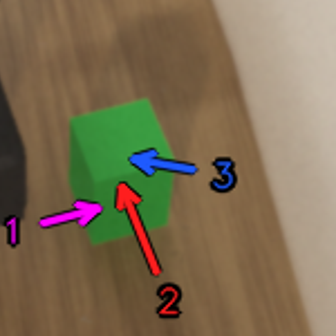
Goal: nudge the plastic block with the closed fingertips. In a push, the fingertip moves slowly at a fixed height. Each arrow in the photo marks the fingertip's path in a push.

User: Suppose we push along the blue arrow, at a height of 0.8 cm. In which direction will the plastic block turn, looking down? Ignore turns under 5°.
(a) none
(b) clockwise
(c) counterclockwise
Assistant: c

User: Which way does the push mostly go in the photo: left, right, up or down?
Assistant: left

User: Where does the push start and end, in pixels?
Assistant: From (192, 169) to (134, 159)
